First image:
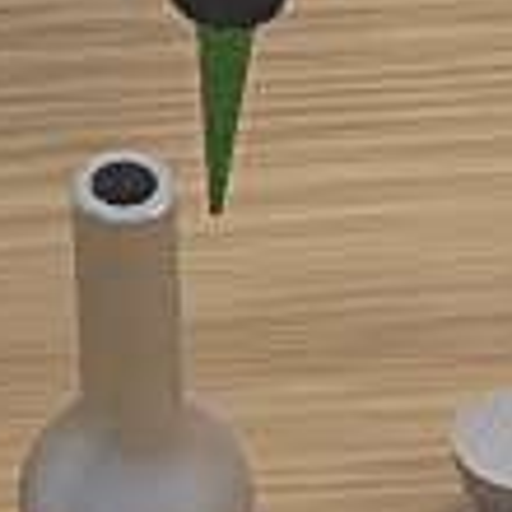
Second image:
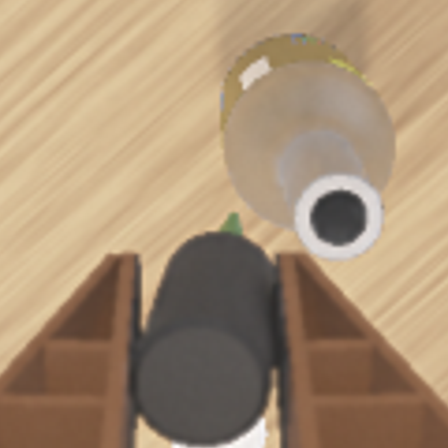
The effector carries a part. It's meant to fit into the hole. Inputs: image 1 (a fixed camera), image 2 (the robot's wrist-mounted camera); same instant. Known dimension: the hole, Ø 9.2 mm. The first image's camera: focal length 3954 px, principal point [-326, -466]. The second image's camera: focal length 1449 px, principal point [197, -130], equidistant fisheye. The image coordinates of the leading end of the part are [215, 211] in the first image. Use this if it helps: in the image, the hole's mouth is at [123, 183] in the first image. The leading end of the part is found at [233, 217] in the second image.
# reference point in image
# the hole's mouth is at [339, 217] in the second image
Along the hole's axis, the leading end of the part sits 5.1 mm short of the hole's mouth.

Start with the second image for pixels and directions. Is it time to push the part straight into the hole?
Not yet. Swing the part's rear end 4 degrees to the right, pivoting on its leading end. Shift the part 16.6 mm to the right and 1.5 mm toward the bottom of the picture. Then guide it straight in.
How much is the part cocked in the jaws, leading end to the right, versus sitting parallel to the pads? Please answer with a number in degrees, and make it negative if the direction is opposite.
4
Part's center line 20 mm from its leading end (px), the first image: [221, 99]
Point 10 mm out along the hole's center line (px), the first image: [121, 127]
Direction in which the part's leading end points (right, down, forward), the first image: [0.04, 0.82, 0.57]
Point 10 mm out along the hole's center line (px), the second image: [345, 233]
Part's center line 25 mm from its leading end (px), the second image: [225, 259]
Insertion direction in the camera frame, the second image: [0.00, 0.00, 1.00]
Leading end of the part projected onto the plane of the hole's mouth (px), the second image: [233, 209]
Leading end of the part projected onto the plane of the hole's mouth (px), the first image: [216, 240]
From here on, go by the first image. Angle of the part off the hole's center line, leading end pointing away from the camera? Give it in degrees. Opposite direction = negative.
3
